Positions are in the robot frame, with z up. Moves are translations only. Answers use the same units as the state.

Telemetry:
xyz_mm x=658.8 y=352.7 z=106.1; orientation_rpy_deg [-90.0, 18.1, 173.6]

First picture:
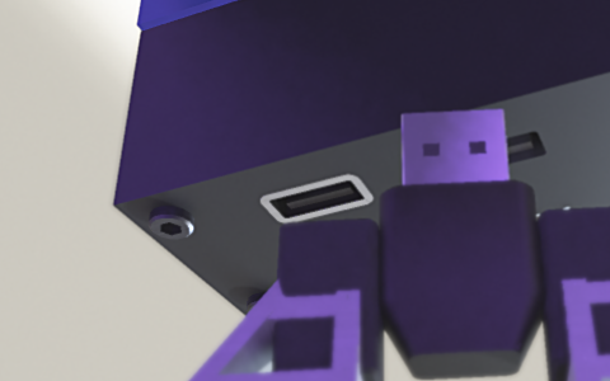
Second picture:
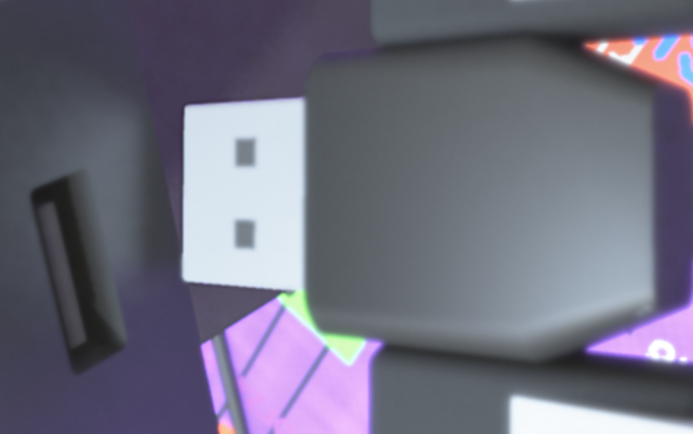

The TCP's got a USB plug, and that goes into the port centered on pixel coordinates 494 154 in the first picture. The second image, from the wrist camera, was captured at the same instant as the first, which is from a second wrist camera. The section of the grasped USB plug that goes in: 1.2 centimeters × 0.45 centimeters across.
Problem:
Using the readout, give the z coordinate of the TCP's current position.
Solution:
106.1 mm
